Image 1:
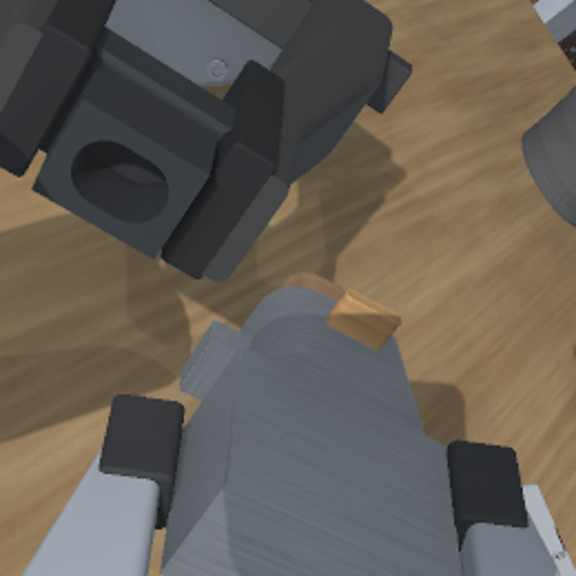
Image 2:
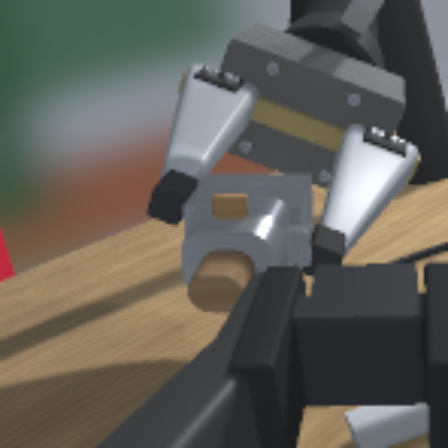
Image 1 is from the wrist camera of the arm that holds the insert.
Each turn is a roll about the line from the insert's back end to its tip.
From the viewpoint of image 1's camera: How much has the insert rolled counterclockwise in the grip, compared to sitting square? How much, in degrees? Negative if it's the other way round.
-21

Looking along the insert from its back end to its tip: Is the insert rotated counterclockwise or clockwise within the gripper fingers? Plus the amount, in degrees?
clockwise, 21°
